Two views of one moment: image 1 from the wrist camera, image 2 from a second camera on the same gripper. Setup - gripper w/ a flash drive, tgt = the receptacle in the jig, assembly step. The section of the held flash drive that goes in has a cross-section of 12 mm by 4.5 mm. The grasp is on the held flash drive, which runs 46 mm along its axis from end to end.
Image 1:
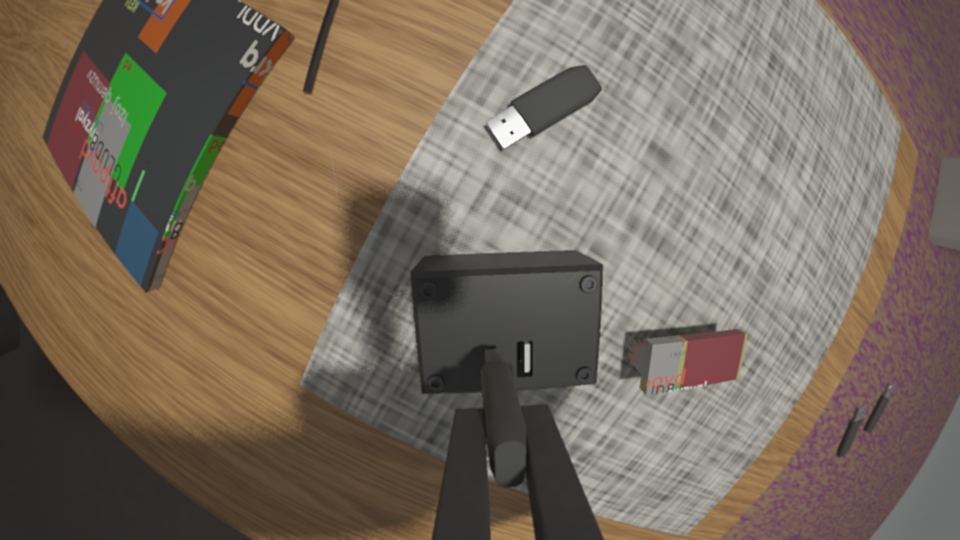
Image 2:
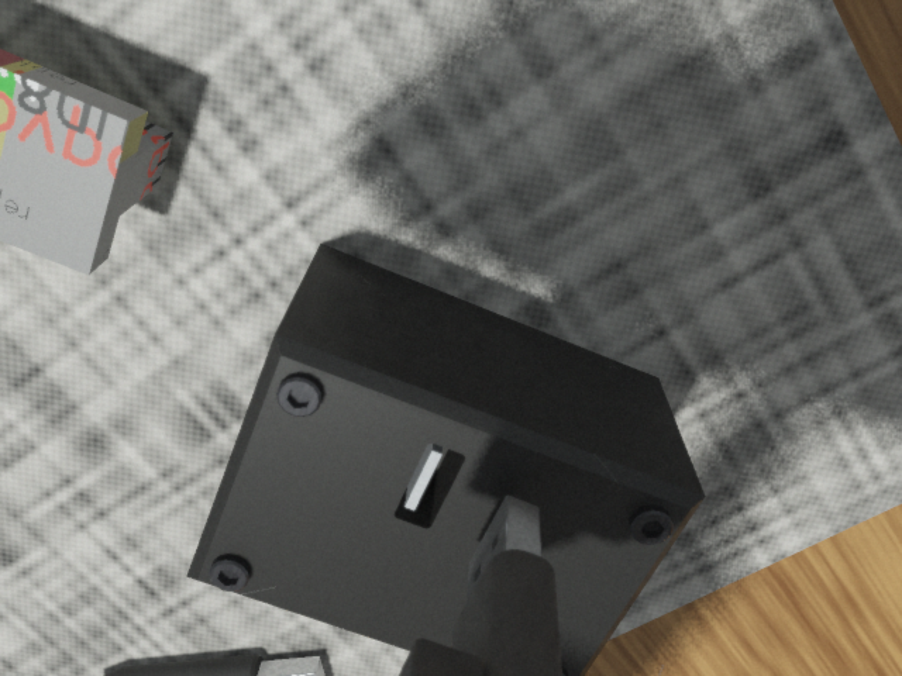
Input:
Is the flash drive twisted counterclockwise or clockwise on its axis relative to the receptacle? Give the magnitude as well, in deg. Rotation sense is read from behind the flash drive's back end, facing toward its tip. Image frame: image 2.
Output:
0°
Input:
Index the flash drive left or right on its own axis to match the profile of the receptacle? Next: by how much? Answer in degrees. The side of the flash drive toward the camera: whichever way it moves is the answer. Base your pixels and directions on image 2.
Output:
0°
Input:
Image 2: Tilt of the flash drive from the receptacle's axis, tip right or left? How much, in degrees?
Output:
right, 2°
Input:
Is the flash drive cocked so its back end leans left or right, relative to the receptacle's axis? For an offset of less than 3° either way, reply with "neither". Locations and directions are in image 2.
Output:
neither
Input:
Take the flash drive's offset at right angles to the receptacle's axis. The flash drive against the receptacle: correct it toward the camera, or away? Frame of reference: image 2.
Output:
toward the camera
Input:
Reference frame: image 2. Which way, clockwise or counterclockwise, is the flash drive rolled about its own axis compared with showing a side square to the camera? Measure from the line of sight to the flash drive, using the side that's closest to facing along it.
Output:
clockwise
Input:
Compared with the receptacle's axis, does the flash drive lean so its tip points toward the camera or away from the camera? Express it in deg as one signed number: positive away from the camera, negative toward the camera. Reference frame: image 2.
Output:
1
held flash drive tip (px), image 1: x=492, y=367
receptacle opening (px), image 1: x=524, y=359
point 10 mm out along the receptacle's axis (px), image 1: x=529, y=373
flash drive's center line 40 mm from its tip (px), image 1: x=507, y=447
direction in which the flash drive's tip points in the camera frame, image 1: [-0.05, -0.18, 0.98]
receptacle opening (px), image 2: x=429, y=487
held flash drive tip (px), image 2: x=503, y=535
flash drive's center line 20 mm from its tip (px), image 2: x=502, y=654
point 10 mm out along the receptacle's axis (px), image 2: x=424, y=536
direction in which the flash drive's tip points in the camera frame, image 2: [0.06, -0.42, 0.91]
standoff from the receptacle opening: 4.4 mm
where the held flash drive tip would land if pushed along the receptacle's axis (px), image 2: x=502, y=514
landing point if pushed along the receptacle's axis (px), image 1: x=491, y=361
